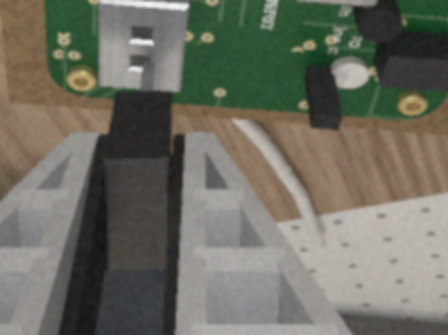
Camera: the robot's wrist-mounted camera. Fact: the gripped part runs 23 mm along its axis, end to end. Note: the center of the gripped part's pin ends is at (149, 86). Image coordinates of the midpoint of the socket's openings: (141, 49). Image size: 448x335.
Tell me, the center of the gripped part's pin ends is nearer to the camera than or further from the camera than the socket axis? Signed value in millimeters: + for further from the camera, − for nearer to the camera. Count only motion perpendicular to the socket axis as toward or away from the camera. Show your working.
Tip at (149, 86), socket at (141, 49)
Gap along the axis ≈ 1.5 mm
Pushed straight in, it lands at (150, 77)
Its miss has a component of 26.5 px further from the camera
Scale that way ≈ 5.33 px/mm
Offset = 26.5 / 5.33 = 5.0 mm
=> 5.0

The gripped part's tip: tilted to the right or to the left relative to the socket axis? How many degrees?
0°

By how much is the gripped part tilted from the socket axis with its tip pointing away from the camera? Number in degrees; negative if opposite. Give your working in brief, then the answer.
If it were straight, the gripped part would be seen about 52° from end-on
It's seen about 29° from end-on
Its tail end leans 52 - 29 = 23° nearer to the camera, so its tip points further from the camera
=> 23

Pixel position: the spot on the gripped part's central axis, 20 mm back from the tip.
(139, 194)

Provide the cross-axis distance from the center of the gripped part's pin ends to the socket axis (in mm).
5.2 mm
